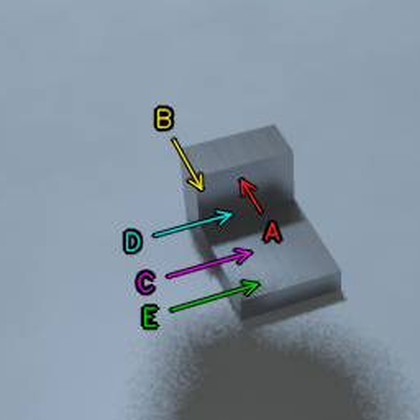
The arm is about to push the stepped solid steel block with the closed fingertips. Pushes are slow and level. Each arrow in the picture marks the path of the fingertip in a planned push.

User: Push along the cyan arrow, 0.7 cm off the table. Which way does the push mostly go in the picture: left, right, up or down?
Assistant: right

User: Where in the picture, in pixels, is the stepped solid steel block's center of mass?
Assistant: [250, 212]

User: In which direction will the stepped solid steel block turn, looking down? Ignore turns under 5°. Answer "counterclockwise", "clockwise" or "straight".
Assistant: clockwise
